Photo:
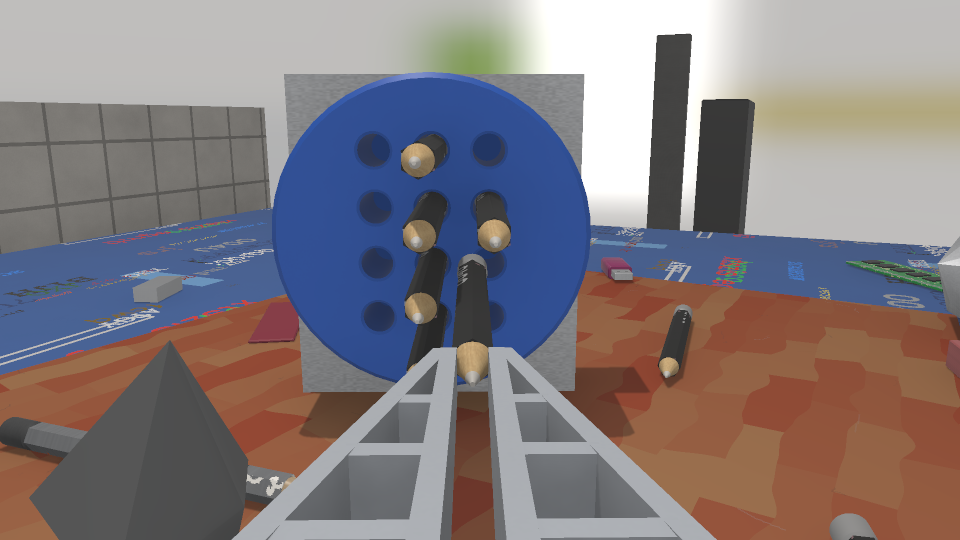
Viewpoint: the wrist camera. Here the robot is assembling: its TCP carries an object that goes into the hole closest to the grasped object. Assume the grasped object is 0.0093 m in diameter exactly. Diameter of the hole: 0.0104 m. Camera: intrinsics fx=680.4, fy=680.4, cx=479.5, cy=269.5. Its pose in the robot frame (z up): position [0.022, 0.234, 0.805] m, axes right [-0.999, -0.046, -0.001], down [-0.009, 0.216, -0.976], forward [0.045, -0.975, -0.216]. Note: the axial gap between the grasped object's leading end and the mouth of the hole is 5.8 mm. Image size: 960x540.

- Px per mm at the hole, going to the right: 3.0
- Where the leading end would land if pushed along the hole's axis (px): (472,263)
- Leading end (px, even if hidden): (472,267)
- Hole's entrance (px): (488,263)

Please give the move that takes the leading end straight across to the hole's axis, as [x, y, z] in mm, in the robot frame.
[-5.4, -0.3, 0.1]

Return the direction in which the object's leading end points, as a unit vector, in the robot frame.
[0.06, -1.00, 0.00]
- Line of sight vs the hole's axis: 12°

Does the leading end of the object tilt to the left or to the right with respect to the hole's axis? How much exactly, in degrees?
0°

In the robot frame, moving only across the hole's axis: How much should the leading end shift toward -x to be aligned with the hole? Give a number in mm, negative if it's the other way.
5
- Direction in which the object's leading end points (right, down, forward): [-0.01, -0.22, 0.98]
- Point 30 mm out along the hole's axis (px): (491,285)
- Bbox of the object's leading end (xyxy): [460, 256, 483, 278]
